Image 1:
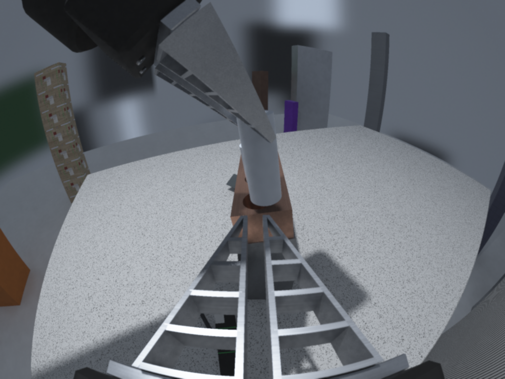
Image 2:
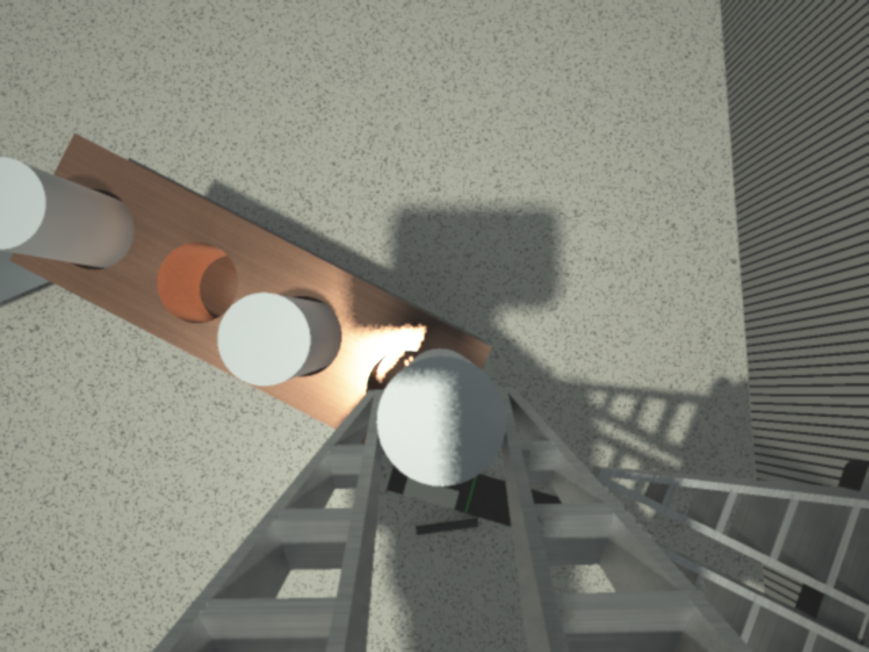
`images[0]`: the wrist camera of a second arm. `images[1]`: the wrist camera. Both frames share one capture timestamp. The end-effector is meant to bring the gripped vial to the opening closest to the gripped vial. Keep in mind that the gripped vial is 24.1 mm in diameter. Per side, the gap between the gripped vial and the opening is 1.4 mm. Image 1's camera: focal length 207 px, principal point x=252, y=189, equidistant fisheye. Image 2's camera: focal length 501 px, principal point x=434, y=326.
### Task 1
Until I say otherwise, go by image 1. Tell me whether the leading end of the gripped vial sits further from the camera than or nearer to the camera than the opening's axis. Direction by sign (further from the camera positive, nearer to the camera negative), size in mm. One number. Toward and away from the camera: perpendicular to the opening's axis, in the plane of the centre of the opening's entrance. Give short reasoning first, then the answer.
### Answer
Tip at x=266, y=197, opening at x=258, y=199
Gap along the axis ≈ 6.9 mm
Pushed straight in, it lands at x=267, y=204
Its miss has a component of 6.7 px nearer to the camera
Scale that way ≈ 0.71 px/mm
Offset = 6.7 / 0.71 = 9.4 mm
Answer: -9.4
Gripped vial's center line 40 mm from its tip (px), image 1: x=259, y=149
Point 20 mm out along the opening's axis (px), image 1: x=254, y=178
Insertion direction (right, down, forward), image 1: [0.16, 0.84, 0.52]
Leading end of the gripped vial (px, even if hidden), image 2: x=440, y=386
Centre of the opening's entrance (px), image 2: x=406, y=390
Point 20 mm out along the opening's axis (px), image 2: x=401, y=399
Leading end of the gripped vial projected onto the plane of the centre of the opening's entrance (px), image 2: x=440, y=384
